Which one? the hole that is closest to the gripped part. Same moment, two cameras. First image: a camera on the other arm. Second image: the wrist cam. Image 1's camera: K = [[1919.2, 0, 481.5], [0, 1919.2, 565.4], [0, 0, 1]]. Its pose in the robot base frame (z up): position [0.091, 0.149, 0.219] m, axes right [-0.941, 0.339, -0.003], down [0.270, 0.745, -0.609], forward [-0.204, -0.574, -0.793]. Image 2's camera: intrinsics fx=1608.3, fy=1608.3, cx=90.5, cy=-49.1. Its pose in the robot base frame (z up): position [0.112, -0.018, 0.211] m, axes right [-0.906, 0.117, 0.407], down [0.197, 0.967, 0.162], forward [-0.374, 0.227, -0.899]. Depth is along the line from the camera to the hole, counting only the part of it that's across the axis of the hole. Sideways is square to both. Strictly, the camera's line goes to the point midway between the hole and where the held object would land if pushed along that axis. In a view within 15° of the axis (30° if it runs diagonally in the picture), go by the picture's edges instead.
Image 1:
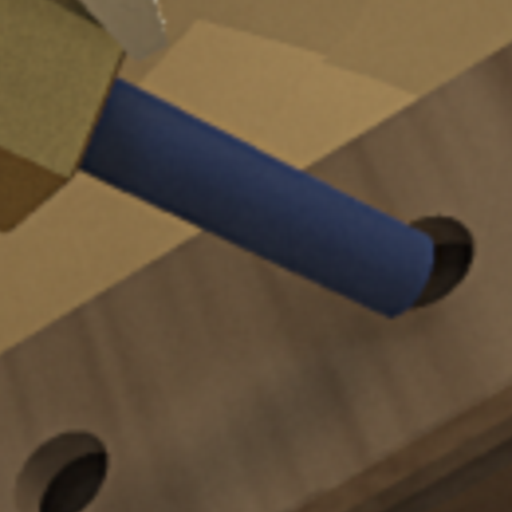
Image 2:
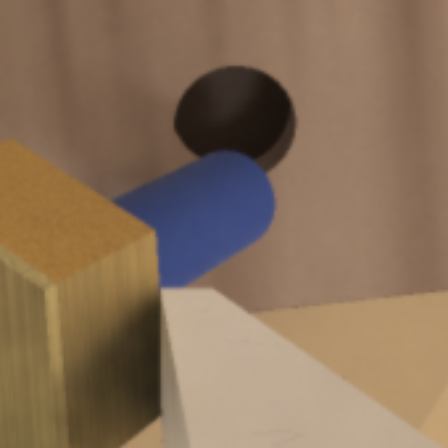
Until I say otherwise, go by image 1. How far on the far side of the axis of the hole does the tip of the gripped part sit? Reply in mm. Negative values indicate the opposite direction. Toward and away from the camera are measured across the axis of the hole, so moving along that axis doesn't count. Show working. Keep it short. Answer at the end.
Image 1: tip at (405,275), hole at (422,261)
Image 2: tip at (228,199), hole at (235,124)
Let g be the gap along the axis, d the offset away from image 1's camera, and s the offset to the right in image 1
s ≈ -2.0 mm
In image 1 it looks -0.1 mm out along the axis: 0.7 g + 0.72 d + 0.01 s = -0.1
In image 2 it looks 5.7 mm out along the axis: 0.34 g - 0.94 d + 0.05 s = 5.7
Solving: g = 4.5 mm, d = -4.5 mm
=> -4.5

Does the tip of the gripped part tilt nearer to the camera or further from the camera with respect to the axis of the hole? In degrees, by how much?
Nearer, 15 degrees

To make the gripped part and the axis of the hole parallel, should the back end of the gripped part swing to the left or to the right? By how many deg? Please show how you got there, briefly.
Tip at (405,275)
30 mm back along its center line: (100,124)
If it were straight, that would be at (240,45)
The difference has a component of 164.8 px to the left
At about 13.04 px/mm, that's 164.8 / 13.04 = 12.6 mm
Its back end leans asin(12.6 / 30) = 25° that way, so its tip points to the right
=> Right, 25 degrees
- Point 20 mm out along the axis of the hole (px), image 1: (324,120)
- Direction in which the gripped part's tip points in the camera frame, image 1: [0.78, 0.31, 0.54]
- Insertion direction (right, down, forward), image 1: [0.38, 0.45, 0.81]
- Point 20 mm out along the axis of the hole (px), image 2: (262,217)
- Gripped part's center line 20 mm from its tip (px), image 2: (120,258)
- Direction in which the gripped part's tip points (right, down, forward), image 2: [0.46, -0.07, 0.89]
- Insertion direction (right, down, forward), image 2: [-0.01, -0.23, 0.97]
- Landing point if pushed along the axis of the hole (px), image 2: (223,179)
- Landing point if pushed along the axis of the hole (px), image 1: (426,304)

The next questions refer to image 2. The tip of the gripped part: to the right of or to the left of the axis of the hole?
Left

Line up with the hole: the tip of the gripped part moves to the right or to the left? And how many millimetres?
Right, 2.1 mm
